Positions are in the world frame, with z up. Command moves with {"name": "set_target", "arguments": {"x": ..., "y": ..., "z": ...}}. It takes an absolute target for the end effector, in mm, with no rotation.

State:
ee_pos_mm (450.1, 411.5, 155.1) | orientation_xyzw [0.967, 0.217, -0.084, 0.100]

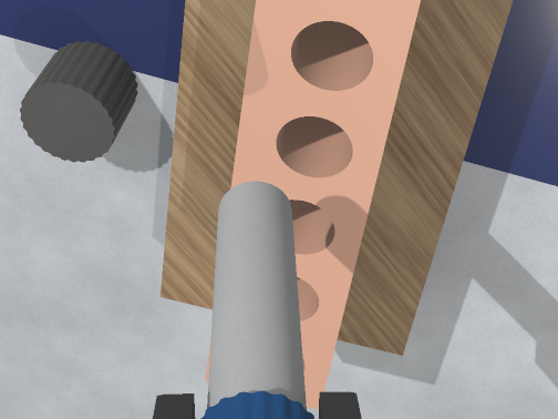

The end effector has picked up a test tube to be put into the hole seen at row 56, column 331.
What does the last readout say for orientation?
[0.967, 0.217, -0.084, 0.100]

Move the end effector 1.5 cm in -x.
{"name": "set_target", "arguments": {"x": 435.1, "y": 411.5, "z": 155.1}}
